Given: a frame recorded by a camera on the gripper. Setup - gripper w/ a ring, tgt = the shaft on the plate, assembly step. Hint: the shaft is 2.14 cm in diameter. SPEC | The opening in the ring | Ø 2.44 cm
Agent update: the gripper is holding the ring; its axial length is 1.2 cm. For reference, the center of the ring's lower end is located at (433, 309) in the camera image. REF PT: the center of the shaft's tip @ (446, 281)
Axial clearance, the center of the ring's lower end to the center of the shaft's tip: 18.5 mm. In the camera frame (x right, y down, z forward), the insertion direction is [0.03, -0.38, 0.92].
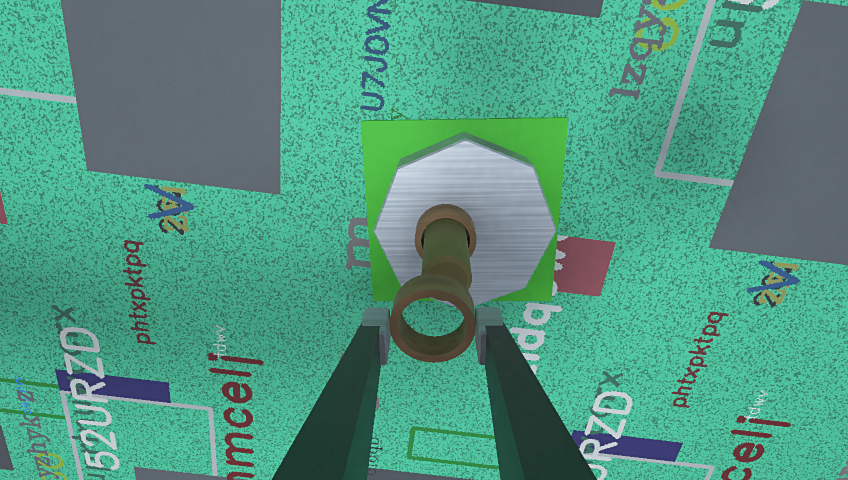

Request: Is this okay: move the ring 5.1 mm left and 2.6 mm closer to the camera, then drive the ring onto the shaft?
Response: No. That move goes the wrong way. Shift the ring 5.1 mm right and 2.6 mm closer to the camera. Then push it straight on.
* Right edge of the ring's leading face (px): (474, 310)
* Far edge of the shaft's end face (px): (446, 299)
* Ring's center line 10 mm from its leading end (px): (432, 323)
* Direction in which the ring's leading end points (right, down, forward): [0.06, -0.39, 0.92]
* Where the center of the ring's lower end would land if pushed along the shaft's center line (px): (434, 286)
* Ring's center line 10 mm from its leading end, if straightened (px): (433, 323)
